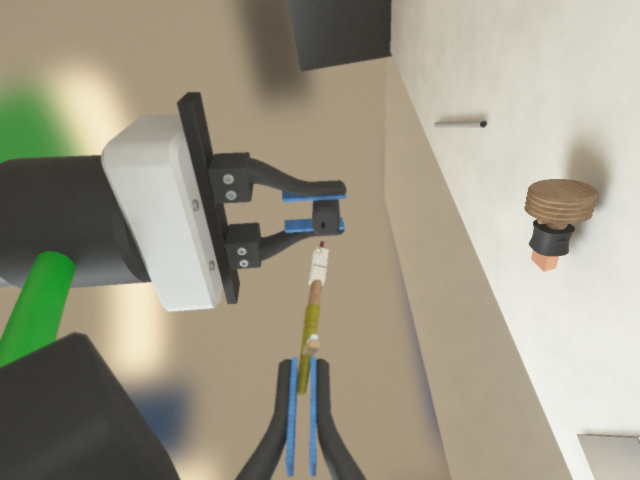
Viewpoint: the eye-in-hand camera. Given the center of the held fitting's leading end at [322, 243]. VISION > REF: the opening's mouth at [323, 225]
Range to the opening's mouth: 15.8 cm
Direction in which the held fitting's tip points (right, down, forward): [0.12, -0.79, 0.61]
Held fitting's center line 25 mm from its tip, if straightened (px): [321, 281]
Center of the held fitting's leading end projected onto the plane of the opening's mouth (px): [322, 224]
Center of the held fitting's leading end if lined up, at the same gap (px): [323, 243]
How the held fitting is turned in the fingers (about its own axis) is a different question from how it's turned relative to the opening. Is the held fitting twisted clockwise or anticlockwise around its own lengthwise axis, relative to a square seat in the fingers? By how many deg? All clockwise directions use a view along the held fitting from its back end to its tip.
Hard to tell from this view: probably between 27° clockwise and 11° anticlockwise. I'd look again from closer, or from another side.
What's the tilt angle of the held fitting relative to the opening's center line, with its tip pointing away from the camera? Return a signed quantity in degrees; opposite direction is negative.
-16
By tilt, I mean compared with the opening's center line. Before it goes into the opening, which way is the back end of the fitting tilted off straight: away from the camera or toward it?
The back end is tilted 16° away from the camera.
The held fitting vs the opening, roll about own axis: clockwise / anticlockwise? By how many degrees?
Can't tell exactly from this view: probably between 30° clockwise and 8° anticlockwise. A closer look or another angle would help.
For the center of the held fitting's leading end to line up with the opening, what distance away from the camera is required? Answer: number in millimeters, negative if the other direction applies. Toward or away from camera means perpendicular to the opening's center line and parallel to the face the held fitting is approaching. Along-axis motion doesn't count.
0.4
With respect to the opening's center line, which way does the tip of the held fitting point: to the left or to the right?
Right
